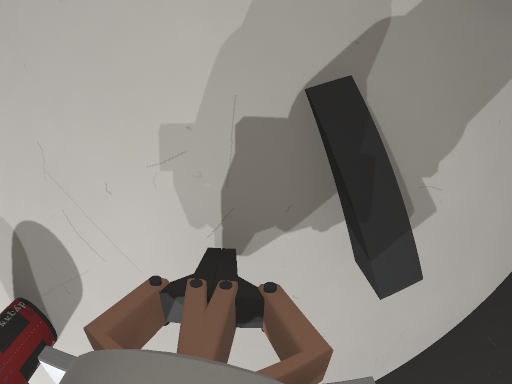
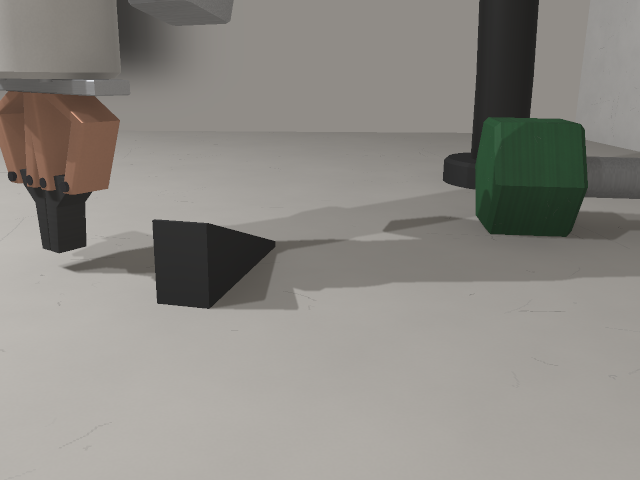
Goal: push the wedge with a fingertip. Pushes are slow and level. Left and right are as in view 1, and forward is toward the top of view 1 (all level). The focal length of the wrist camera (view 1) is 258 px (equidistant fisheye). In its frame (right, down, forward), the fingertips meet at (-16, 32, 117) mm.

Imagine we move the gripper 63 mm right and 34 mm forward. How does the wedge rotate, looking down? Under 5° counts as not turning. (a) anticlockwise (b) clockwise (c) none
b

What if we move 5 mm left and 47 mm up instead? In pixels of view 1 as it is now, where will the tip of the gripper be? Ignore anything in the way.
(191, 334)

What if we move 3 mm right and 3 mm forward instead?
(227, 256)
